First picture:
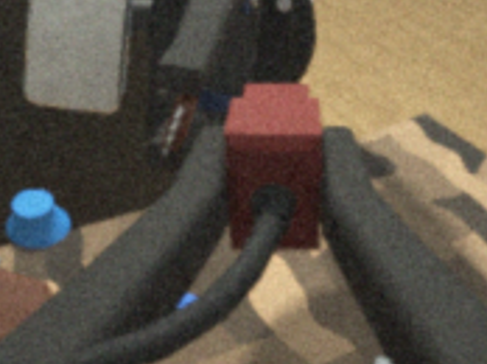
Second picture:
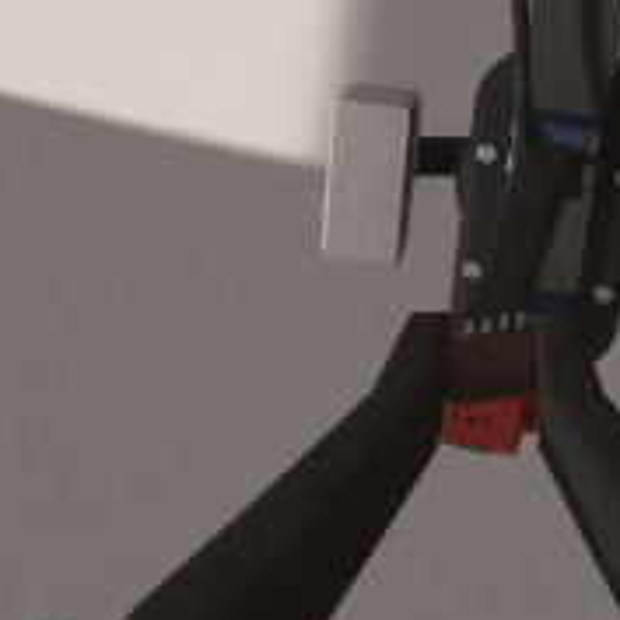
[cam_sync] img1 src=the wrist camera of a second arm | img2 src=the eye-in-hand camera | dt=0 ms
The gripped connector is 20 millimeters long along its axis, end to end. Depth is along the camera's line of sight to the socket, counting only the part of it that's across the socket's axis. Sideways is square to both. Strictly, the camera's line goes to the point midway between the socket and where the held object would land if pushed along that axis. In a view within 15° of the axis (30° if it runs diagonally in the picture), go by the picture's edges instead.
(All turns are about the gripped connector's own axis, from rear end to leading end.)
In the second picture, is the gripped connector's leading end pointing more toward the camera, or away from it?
Away
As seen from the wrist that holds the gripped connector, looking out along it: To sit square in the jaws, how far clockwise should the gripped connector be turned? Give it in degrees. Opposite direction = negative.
12
